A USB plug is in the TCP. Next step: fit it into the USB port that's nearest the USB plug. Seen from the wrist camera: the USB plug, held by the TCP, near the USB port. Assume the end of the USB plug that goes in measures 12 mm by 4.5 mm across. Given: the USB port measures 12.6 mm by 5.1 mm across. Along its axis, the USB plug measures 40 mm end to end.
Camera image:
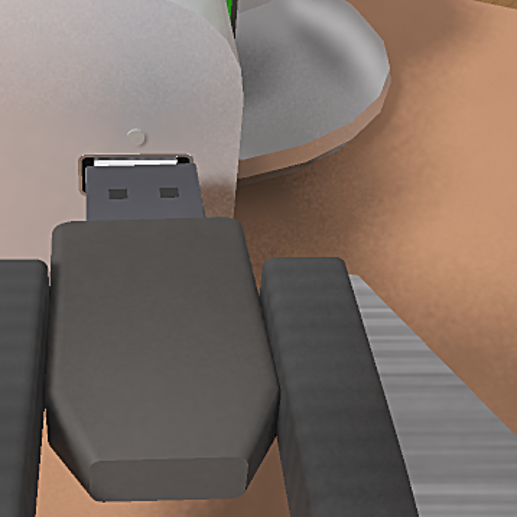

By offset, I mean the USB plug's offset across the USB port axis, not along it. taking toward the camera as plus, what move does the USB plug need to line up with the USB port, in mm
-3.7 mm
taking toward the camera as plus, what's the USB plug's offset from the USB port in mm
+3.7 mm
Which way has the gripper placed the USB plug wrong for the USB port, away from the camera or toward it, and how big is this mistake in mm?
Toward the camera, 3.7 mm.
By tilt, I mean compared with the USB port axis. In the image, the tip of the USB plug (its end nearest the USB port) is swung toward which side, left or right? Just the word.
left
